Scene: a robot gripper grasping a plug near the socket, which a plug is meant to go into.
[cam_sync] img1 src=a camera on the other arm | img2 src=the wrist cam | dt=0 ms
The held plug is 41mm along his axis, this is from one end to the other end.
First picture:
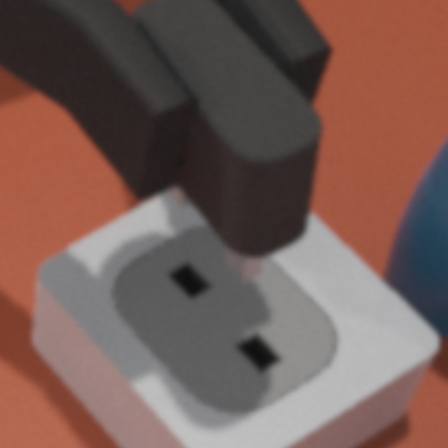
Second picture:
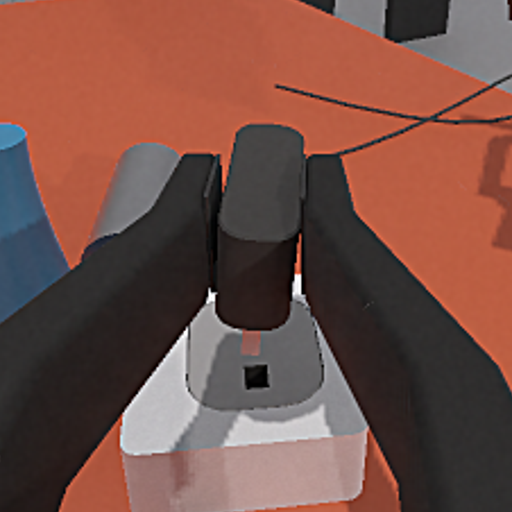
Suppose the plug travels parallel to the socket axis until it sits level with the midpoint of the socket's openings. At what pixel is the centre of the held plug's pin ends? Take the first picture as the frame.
(198,289)
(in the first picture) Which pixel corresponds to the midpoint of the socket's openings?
(224,315)
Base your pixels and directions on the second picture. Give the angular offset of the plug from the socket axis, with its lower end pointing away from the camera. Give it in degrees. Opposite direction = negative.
5
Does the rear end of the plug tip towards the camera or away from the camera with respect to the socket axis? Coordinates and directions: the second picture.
towards
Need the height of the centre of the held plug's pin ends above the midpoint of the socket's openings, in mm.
18 mm
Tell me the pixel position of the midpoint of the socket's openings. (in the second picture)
(253,347)
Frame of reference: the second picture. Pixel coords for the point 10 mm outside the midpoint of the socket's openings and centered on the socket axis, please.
(253,318)
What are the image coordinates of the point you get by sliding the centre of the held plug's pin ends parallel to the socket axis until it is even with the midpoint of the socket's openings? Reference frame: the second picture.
(255,368)
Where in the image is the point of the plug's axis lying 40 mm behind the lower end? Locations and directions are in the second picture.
(265,176)
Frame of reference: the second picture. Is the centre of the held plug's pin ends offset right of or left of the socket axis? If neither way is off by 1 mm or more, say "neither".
neither
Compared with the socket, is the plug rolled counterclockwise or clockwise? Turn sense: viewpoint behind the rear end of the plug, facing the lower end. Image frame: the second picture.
clockwise
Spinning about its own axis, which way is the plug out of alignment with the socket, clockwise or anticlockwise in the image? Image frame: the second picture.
It's out clockwise.
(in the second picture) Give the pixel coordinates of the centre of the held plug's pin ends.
(254,312)
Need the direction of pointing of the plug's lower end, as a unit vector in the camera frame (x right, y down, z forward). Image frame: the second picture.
[-0.12, 0.81, 0.57]
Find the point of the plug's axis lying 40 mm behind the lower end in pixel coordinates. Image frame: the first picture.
(222,72)
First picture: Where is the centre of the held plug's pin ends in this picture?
(212,231)
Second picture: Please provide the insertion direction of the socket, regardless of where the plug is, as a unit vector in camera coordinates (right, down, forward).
[-0.04, 0.86, 0.51]
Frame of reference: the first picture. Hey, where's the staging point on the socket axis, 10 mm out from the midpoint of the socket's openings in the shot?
(232,285)
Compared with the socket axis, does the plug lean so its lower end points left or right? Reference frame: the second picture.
left
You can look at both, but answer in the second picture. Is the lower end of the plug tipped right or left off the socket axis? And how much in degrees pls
left, 4 degrees
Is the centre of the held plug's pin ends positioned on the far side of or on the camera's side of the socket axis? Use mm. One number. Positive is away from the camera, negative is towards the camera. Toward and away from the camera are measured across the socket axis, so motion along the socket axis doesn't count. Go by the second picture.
-8
